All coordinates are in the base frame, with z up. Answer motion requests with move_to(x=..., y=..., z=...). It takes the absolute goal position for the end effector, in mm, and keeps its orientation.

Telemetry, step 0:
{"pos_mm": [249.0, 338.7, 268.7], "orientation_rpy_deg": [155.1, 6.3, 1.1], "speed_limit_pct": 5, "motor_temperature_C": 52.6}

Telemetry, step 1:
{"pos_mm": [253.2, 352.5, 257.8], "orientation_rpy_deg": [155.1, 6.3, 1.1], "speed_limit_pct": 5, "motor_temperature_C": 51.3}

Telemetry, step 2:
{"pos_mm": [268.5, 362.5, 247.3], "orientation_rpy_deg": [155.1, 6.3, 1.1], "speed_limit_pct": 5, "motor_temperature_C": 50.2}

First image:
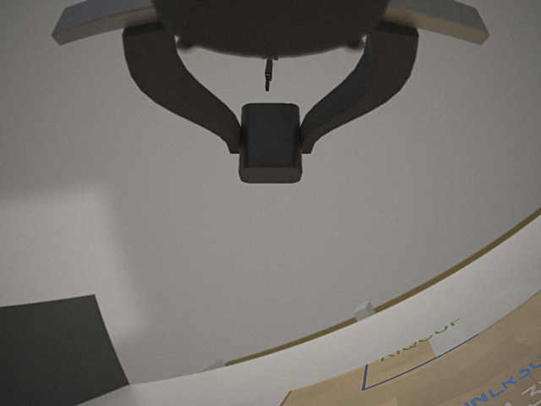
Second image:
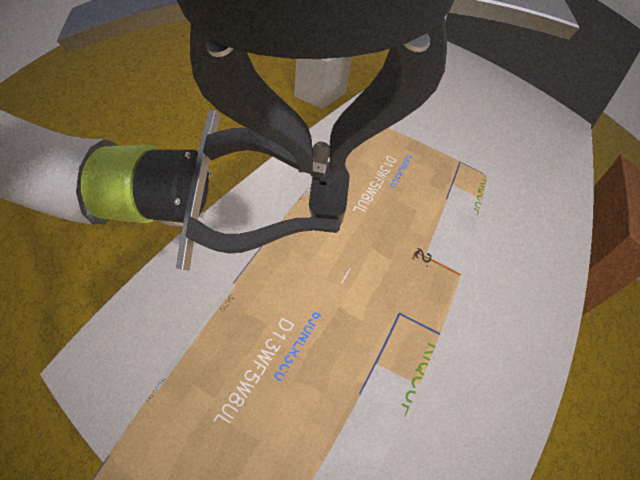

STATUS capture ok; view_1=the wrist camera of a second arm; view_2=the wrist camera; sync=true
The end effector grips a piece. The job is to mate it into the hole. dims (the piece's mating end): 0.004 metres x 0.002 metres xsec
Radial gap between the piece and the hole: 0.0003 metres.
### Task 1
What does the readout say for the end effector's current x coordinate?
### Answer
268.5 mm
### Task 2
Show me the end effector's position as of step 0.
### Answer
[249.0, 338.7, 268.7]
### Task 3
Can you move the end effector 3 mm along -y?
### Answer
move_to(x=268.5, y=359.5, z=247.3)
